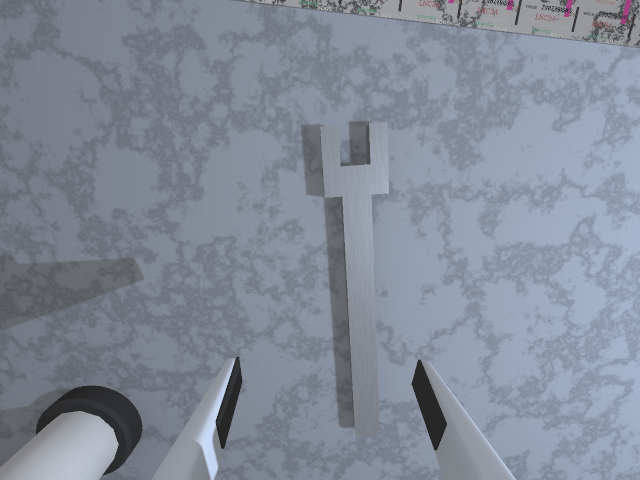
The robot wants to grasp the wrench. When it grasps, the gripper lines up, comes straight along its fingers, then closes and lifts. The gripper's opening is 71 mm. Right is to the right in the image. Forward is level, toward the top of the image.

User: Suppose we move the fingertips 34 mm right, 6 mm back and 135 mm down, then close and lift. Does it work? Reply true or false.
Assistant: true
